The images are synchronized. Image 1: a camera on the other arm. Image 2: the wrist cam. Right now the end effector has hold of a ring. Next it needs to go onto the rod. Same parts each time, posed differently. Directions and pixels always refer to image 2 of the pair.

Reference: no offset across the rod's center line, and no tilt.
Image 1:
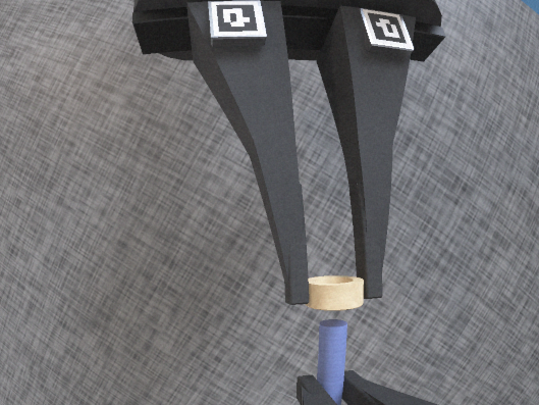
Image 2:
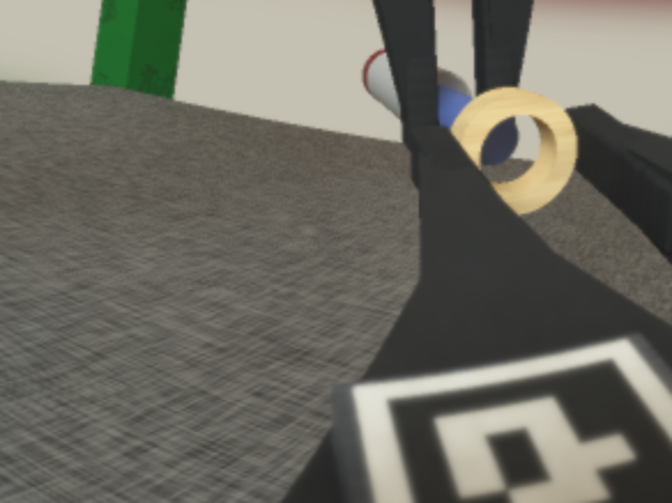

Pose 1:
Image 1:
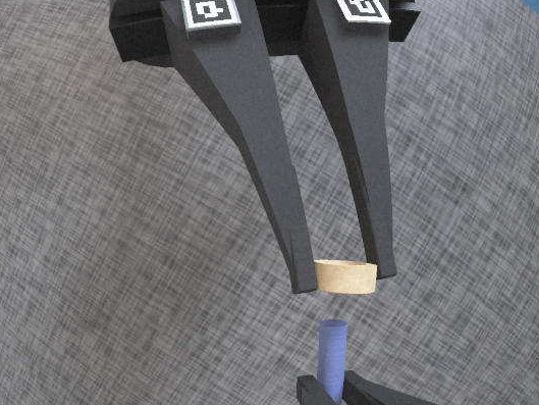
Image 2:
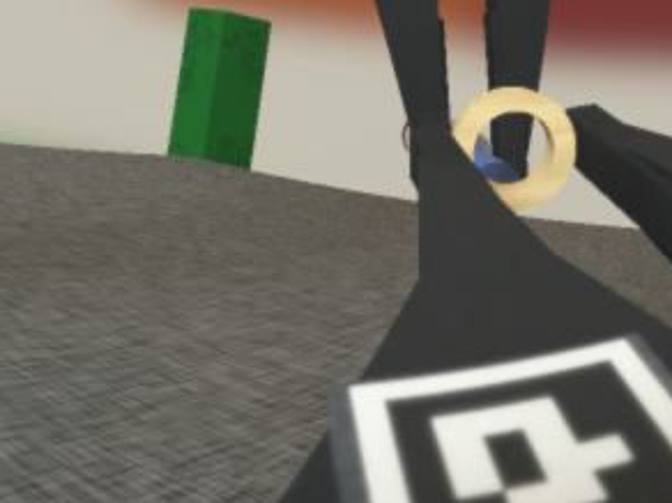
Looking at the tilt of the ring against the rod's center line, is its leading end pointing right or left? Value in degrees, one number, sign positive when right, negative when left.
5
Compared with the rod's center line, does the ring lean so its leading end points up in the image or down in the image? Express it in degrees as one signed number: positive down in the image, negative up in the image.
-1
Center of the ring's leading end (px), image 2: (508, 145)

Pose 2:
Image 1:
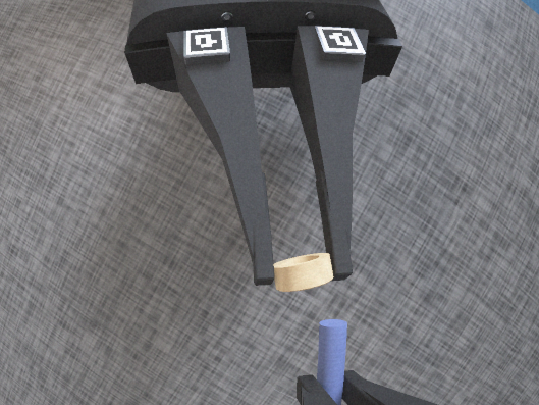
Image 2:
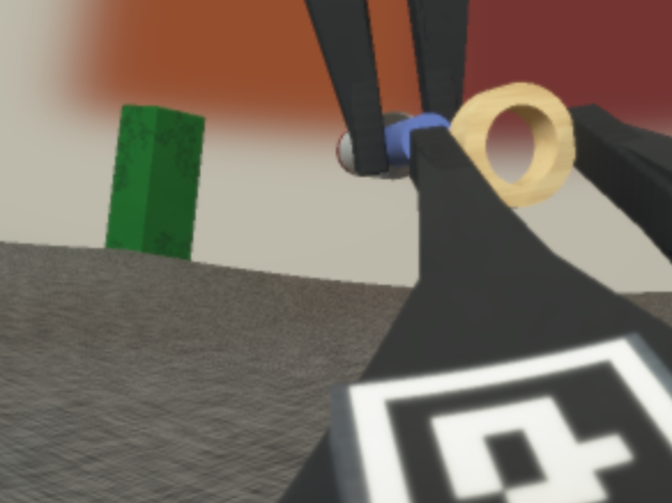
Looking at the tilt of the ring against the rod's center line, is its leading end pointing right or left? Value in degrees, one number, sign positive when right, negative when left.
-10
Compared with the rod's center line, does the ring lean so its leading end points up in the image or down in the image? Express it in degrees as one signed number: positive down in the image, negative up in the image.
1
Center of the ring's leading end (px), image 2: (500, 148)

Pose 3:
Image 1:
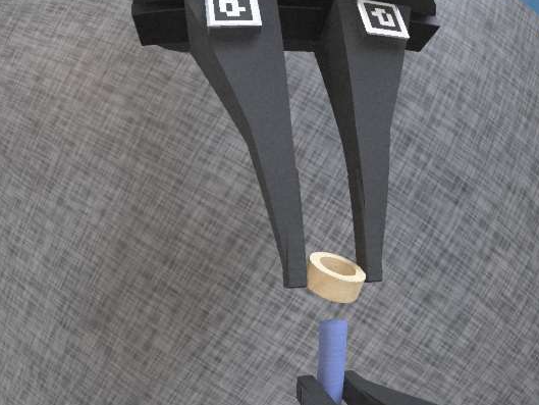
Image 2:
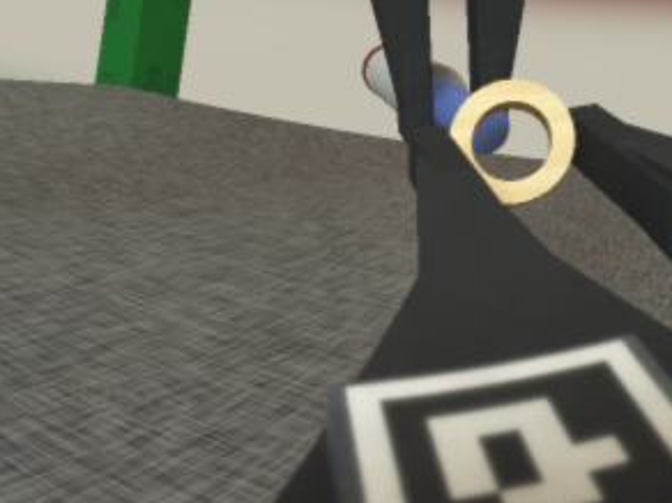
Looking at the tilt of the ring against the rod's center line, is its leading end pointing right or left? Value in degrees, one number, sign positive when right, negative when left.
15
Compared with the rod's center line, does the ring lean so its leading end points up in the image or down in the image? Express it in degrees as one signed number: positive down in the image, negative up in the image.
19
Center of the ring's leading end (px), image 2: (510, 147)

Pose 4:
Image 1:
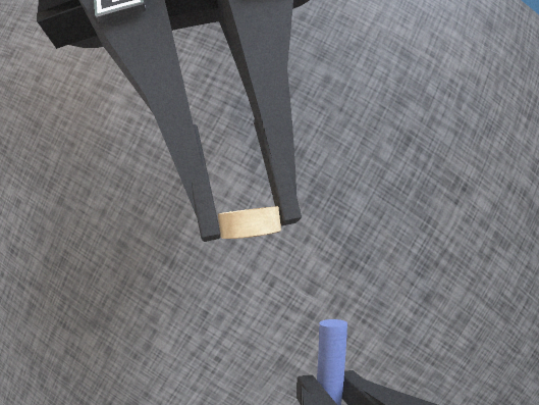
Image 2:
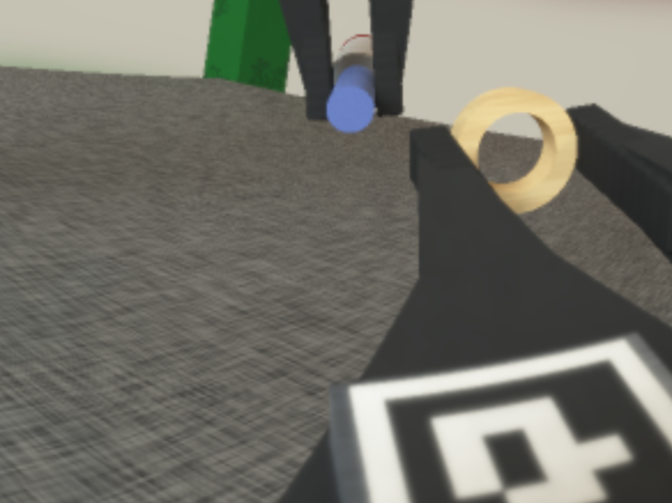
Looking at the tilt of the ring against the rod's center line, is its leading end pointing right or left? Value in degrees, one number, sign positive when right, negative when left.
-5
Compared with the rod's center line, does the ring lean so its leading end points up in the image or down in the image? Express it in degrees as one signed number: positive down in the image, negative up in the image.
3
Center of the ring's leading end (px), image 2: (505, 145)
